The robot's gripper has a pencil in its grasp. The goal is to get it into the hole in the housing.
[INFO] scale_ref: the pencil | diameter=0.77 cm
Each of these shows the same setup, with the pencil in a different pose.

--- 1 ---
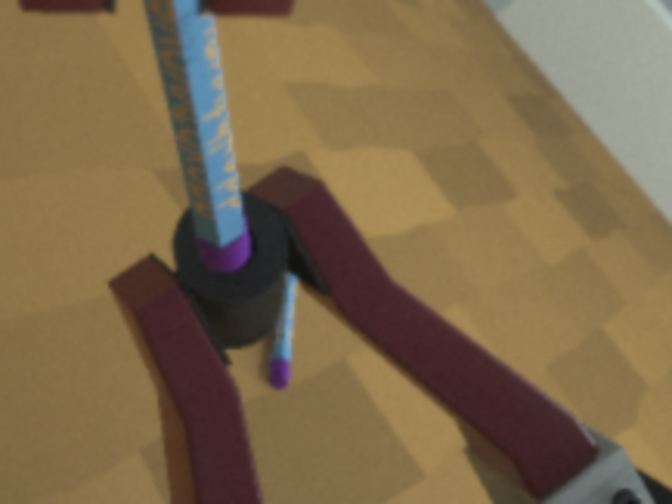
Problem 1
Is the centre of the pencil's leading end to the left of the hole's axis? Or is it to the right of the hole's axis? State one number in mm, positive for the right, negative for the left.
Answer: -0.8
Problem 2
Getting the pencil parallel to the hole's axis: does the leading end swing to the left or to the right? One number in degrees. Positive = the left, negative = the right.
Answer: 3
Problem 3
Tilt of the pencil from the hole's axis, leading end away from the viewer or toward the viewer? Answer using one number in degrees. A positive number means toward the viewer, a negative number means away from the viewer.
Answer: 6
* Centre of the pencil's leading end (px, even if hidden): x=224, y=250
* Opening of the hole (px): x=229, y=244

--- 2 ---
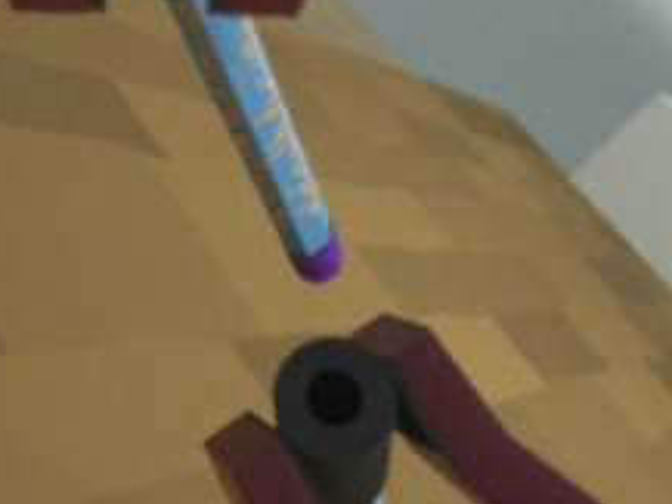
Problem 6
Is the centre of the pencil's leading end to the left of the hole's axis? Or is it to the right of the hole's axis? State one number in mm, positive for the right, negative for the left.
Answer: -2.0
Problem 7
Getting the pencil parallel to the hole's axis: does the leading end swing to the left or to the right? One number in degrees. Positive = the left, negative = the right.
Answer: 9
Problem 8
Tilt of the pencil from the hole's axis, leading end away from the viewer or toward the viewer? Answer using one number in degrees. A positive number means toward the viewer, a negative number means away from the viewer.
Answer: -1
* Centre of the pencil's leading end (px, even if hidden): x=318, y=261
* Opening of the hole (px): x=334, y=397

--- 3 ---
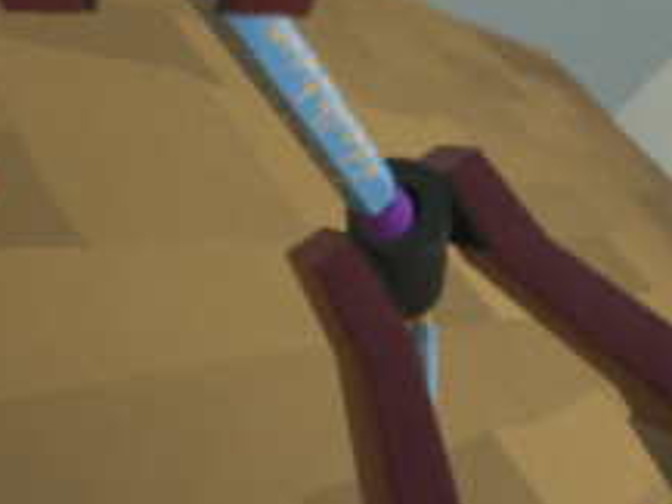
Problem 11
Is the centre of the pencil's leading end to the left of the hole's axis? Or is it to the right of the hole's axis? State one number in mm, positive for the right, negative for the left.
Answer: -1.4
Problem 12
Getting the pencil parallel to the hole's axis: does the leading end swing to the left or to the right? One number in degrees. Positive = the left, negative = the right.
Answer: 14
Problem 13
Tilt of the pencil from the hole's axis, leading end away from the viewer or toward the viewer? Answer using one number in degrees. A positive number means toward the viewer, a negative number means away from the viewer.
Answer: -4
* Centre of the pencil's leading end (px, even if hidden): x=388, y=216
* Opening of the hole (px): x=397, y=204

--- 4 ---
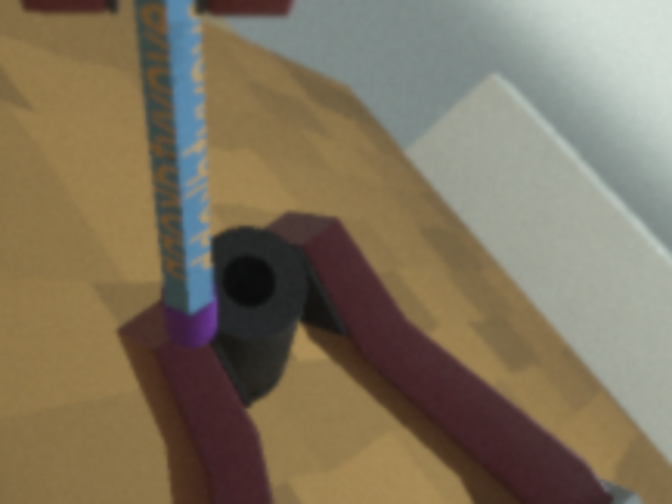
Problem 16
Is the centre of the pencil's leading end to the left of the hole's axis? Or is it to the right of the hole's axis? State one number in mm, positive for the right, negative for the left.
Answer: -7.5
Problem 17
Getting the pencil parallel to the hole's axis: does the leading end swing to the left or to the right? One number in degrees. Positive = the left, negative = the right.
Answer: 5
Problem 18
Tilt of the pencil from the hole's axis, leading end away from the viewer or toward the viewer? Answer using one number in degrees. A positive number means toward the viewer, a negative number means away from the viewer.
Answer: 6
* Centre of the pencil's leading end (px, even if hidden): x=190, y=325
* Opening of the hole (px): x=249, y=281

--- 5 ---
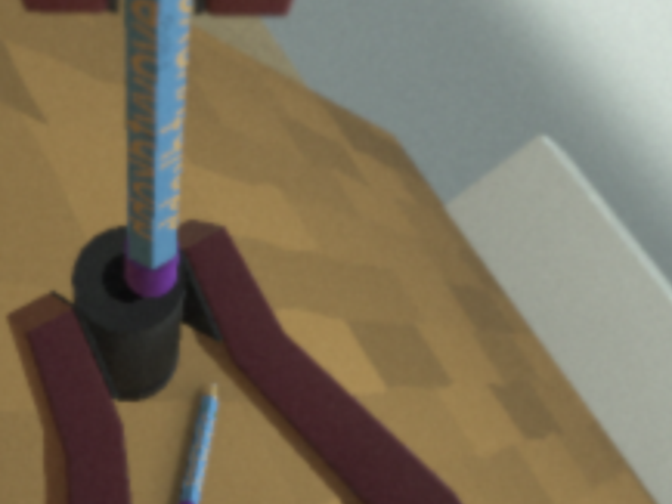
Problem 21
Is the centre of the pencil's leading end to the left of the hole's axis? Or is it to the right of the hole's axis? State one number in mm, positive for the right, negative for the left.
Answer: 3.5
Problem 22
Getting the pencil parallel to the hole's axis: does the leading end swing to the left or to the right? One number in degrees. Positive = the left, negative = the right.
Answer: 0
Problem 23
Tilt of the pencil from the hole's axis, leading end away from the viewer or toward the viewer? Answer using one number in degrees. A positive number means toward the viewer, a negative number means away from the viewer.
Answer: 0
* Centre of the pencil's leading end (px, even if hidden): x=150, y=275
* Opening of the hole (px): x=128, y=277

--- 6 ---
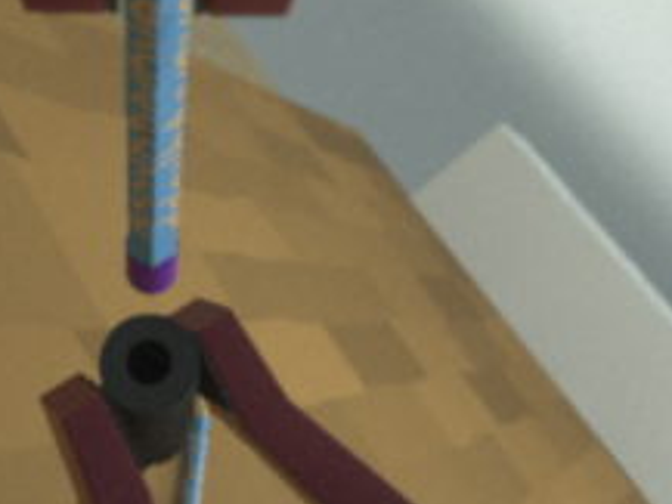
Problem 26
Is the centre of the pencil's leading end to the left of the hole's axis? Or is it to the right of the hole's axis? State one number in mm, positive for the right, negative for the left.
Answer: 0.0
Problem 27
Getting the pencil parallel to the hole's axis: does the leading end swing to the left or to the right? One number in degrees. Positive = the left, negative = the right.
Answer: 0
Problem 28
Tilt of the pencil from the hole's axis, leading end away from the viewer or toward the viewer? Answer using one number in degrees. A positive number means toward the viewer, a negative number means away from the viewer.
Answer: 0
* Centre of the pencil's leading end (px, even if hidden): x=151, y=272
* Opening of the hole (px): x=149, y=362

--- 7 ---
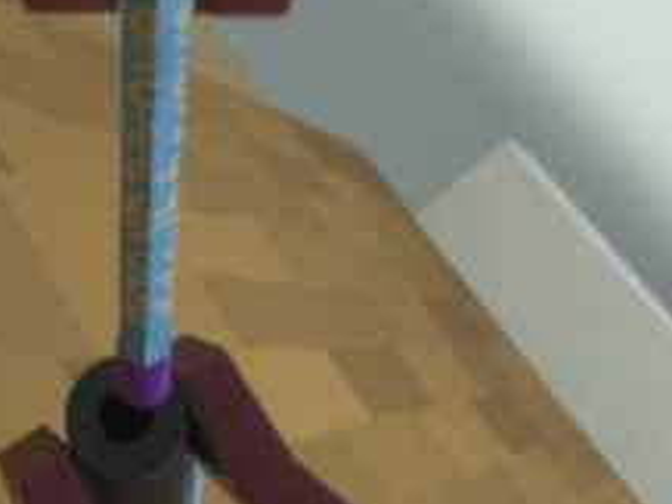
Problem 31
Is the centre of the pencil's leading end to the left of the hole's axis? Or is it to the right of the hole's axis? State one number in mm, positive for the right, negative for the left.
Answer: 2.5
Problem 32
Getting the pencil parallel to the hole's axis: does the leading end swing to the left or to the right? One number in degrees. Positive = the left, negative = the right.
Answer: -1
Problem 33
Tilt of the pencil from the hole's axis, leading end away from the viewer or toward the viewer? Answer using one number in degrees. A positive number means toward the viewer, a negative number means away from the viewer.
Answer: 11
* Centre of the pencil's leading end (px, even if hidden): x=142, y=385
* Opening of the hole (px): x=125, y=414

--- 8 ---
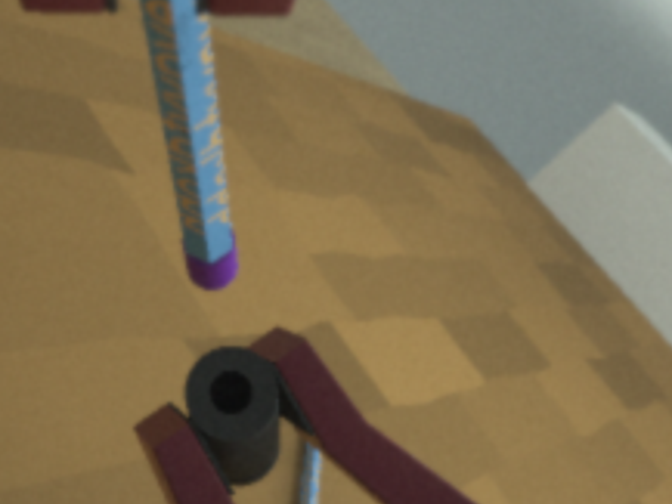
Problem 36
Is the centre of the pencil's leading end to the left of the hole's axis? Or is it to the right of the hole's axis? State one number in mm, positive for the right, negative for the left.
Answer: 0.0
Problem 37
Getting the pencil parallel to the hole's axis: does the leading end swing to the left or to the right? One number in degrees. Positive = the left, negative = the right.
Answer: 0
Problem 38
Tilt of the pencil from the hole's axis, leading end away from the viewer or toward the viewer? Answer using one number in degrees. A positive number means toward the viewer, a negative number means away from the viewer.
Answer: 0
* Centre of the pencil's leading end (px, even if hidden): x=212, y=268
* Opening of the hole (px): x=231, y=392
